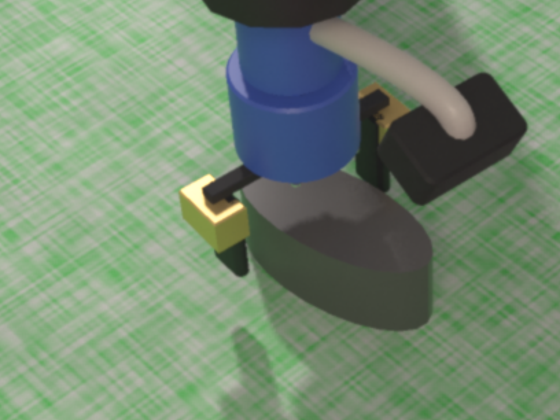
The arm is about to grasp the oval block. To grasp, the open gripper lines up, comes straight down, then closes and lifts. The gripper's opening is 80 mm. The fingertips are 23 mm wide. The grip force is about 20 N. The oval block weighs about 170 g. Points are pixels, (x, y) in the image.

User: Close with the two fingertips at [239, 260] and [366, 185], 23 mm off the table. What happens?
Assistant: It's held firmly, and lifts cleanly.
